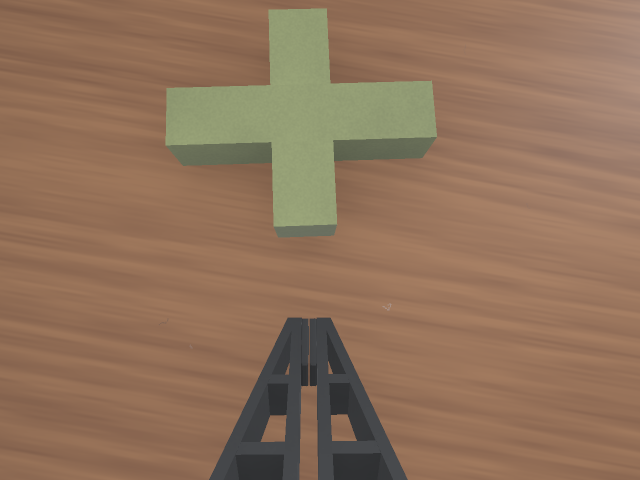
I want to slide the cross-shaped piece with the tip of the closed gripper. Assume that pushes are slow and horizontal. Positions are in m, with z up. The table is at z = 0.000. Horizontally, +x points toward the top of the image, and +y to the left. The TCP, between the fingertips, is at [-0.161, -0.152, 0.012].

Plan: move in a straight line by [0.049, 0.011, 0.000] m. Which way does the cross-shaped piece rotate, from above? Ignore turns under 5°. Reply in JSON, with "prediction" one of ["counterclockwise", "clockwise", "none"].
{"prediction": "clockwise"}

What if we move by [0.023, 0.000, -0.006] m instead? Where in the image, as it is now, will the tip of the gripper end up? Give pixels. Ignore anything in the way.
[309, 247]

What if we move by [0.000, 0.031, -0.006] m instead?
[198, 328]

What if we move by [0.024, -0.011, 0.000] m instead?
[350, 240]
